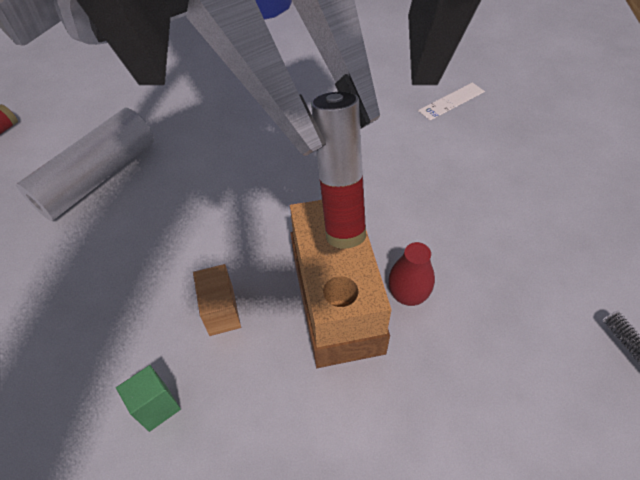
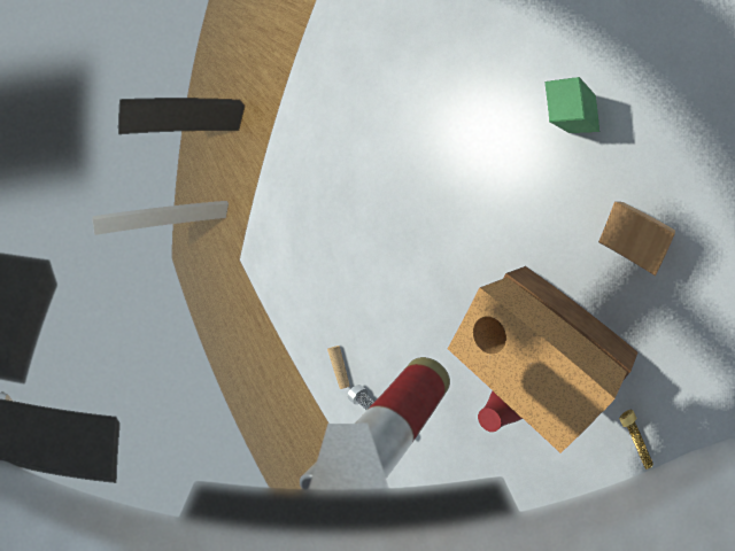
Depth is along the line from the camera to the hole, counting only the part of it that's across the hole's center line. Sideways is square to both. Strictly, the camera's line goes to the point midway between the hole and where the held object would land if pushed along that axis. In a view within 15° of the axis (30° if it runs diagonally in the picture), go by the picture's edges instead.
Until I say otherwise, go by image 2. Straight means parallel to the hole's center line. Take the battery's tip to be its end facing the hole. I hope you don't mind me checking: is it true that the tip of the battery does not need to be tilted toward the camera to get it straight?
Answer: No
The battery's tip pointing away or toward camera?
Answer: away
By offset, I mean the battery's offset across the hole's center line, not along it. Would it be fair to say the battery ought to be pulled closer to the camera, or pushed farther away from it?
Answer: pulled
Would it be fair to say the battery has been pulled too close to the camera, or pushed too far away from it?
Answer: pushed
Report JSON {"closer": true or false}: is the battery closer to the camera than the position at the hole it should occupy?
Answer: {"closer": false}
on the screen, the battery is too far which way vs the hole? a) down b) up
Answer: a
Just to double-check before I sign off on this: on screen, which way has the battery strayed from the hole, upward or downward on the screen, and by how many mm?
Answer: Downward, 2.6 mm
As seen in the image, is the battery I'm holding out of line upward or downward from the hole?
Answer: downward
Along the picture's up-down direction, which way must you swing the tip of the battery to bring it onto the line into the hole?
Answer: Downward
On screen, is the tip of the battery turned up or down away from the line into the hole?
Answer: up
